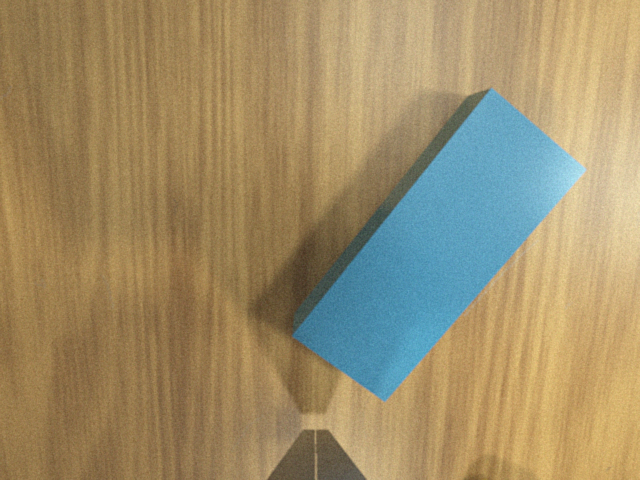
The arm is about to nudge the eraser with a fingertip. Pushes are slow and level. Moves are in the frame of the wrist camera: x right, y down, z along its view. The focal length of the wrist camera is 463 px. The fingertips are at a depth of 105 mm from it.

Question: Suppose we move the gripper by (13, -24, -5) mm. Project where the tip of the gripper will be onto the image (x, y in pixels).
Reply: (375, 342)

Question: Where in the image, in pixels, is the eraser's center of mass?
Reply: (426, 248)

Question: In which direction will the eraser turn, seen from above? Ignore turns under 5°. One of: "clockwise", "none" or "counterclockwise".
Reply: none
